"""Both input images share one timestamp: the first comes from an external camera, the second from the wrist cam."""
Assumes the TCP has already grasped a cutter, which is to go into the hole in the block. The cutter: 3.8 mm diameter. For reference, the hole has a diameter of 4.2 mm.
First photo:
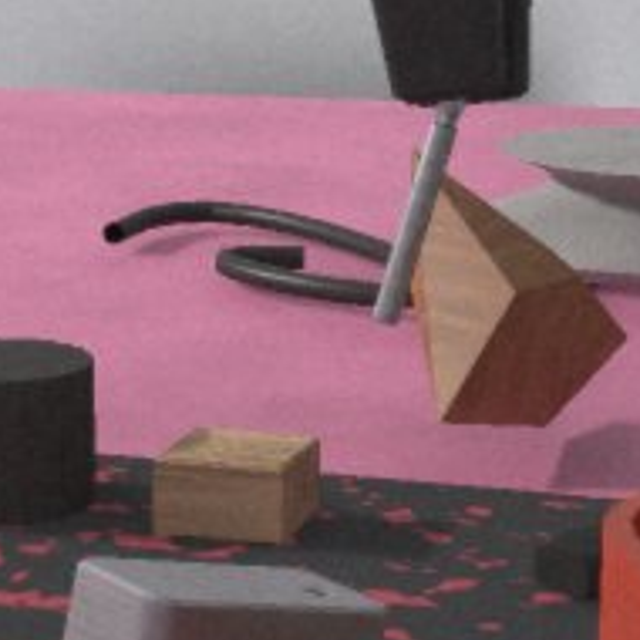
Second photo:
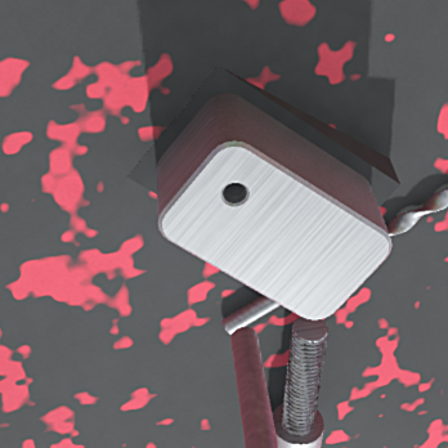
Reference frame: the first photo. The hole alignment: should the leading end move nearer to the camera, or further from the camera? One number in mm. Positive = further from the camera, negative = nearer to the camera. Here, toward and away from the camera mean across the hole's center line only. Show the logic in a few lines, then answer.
The first photo: leading end at [384, 322], hole at [317, 591]
The second photo: leading end at [244, 336], hole at [235, 194]
Let g be the gap along the axis, d the offset away from the first photo's camera, and s the offset to the right in the first photo
s ≈ 1.8 mm
In the first photo it looks 37.4 mm out along the axis: 0.98 g + 0.18 d = 37.4
In the second photo it looks -1.7 mm across the axis (right is positive): -0.99 d - 0.14 s = -1.7
Solving: g = 37.9 mm, d = 1.5 mm
Answer: -1.5
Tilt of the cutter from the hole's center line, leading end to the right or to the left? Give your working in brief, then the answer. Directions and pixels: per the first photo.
Leading end at [384, 322]
30 mm back along its center line: [449, 110]
If it were straight, that would be at [427, 105]
The difference has a component of 22.4 px to the right
At about 7.44 px/mm, that's 22.4 / 7.44 = 3.0 mm
Its tail end leans asin(3.0 / 30) = 6° that way, so its leading end points to the left
Answer: left
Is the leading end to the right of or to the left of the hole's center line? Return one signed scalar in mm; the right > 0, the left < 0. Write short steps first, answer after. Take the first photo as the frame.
Leading end at [384, 322], hole at [317, 591]
Gap along the axis ≈ 37.8 mm
Pushed straight in, it lands at [331, 592]
Its miss has a component of 13.4 px to the right
Scale that way ≈ 7.33 px/mm
Offset = 13.4 / 7.33 = 1.8 mm
Answer: 1.8
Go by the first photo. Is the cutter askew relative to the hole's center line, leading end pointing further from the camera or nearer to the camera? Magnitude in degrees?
further, 2 degrees
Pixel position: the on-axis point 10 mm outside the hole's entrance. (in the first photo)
[331, 520]
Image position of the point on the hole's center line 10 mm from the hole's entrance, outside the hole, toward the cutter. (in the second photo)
[240, 227]
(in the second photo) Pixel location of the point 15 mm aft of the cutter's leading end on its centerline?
[255, 408]
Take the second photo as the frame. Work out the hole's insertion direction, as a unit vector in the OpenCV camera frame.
[-0.07, -0.42, 0.91]
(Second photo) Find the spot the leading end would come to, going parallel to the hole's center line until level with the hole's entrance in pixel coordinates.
[224, 187]
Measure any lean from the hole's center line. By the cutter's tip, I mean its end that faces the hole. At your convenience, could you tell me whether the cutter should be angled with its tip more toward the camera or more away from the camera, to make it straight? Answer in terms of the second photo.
Toward
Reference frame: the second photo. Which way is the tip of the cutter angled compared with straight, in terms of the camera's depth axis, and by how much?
Away from the camera, 6°
